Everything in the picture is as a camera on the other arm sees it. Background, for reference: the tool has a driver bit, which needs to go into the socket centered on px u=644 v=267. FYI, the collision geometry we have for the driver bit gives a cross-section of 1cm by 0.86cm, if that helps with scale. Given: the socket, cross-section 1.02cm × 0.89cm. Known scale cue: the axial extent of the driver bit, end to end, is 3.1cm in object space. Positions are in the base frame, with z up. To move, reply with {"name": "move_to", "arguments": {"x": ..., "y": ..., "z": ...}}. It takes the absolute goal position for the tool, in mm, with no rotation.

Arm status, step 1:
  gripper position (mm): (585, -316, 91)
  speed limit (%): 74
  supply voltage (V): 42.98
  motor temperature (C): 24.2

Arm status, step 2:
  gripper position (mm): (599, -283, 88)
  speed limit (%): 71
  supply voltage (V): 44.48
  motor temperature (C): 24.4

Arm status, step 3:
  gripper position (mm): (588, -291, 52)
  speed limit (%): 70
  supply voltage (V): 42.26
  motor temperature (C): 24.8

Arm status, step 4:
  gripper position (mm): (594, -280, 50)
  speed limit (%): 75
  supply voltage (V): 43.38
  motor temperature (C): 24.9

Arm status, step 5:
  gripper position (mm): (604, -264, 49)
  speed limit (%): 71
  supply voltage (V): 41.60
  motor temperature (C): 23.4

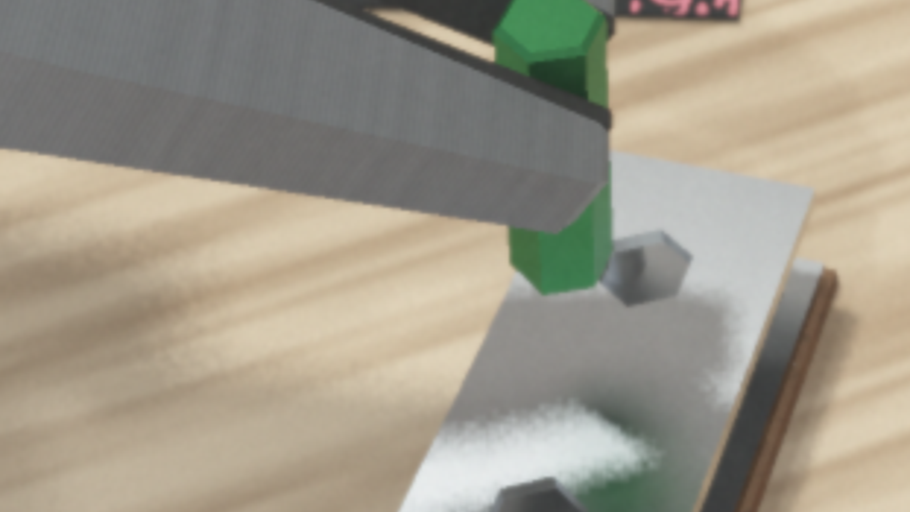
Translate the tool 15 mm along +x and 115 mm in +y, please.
{"name": "move_to", "arguments": {"x": 619, "y": -149, "z": 49}}

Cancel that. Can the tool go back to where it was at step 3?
{"name": "move_to", "arguments": {"x": 588, "y": -291, "z": 52}}
